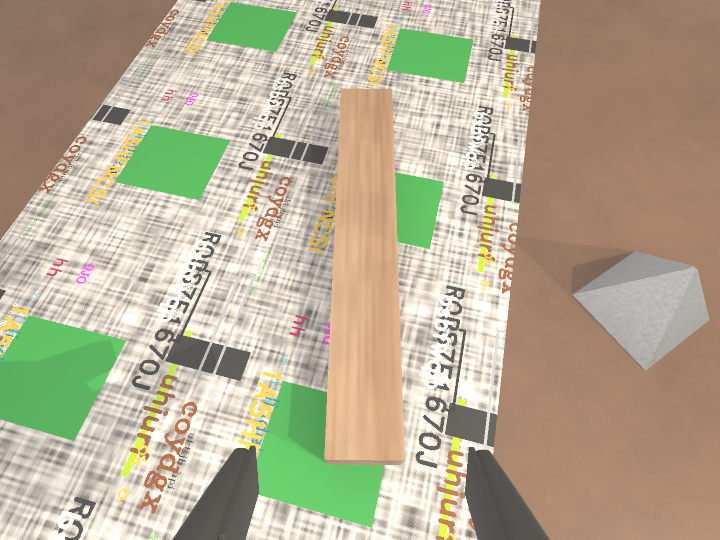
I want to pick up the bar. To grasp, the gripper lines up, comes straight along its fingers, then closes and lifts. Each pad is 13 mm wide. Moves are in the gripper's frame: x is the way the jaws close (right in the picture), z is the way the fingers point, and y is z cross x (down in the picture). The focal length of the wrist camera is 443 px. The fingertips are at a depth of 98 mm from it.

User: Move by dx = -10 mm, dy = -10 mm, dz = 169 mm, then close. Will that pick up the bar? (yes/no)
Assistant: no

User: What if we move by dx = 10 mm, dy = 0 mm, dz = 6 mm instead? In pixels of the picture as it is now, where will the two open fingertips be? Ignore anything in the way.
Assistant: (305, 450) and (502, 452)

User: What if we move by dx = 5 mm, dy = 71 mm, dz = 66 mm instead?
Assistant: (318, 495) and (430, 495)

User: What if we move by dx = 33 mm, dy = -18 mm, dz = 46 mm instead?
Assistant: (393, 311) and (543, 312)
